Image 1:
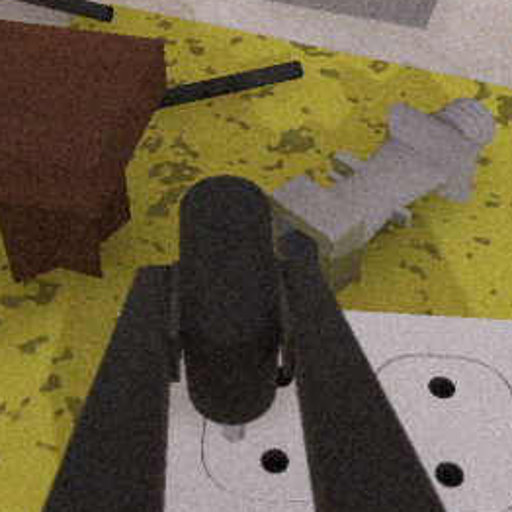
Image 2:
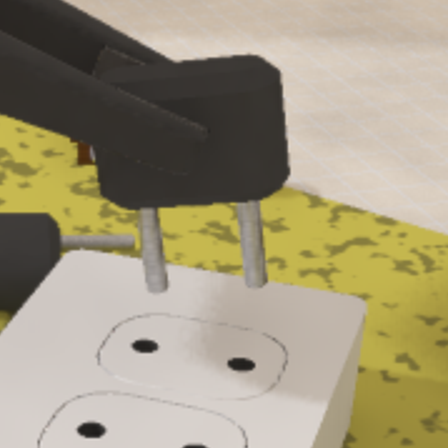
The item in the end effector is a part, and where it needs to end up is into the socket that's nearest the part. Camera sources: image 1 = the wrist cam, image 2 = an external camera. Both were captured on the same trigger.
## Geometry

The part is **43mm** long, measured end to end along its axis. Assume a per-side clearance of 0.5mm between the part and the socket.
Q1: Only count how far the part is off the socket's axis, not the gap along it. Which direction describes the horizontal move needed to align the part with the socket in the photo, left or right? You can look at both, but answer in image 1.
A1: Right
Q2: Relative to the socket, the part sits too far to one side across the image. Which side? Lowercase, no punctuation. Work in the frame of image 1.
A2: left
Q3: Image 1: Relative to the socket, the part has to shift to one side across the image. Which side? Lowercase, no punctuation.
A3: right
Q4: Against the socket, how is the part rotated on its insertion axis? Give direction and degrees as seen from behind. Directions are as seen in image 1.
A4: Anticlockwise 7°
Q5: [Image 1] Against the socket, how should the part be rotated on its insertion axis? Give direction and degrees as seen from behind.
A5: Clockwise 7°
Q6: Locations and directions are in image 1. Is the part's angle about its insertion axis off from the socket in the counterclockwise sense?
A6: Yes.
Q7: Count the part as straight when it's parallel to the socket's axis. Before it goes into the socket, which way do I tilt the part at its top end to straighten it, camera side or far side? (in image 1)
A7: Far side
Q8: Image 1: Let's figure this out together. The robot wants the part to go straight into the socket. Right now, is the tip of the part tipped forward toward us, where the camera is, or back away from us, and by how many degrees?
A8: Back away from us, 11 degrees.
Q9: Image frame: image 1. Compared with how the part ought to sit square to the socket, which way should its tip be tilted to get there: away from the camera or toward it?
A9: Toward it
